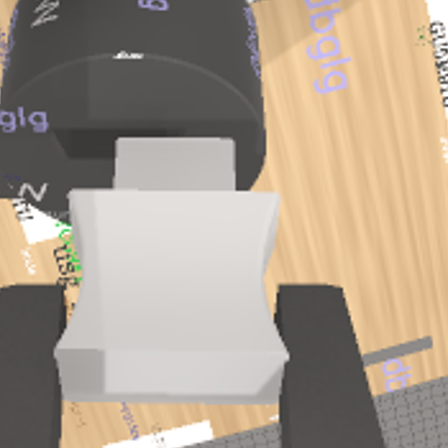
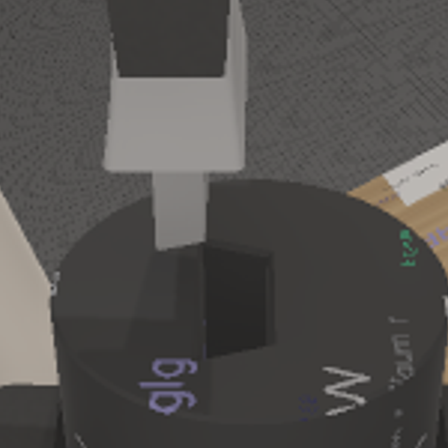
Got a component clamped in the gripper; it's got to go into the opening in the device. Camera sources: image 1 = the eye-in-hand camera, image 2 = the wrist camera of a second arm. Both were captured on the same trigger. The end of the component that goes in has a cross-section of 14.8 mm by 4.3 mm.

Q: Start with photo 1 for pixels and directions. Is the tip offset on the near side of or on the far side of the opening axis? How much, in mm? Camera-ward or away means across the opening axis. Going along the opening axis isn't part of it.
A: Near side, 5.0 mm
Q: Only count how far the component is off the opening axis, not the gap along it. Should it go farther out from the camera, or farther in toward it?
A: Farther out from the camera, 5.0 mm.
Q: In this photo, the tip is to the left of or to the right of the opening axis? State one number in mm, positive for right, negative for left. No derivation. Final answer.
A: 7.7
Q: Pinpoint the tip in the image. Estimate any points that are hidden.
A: (175, 148)
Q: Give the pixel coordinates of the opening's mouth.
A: (117, 147)
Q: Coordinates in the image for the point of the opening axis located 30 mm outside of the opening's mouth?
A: (109, 334)
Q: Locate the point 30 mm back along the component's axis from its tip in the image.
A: (171, 346)
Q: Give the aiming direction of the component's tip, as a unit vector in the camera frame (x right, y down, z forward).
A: [0.03, -0.74, 0.67]
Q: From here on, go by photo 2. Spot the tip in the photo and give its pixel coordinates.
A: (183, 206)
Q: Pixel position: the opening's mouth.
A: (234, 295)
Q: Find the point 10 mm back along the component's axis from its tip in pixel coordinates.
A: (180, 114)
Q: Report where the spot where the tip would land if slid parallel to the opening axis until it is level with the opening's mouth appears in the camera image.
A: (185, 246)
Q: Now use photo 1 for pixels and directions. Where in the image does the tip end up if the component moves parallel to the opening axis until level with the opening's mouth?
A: (175, 122)
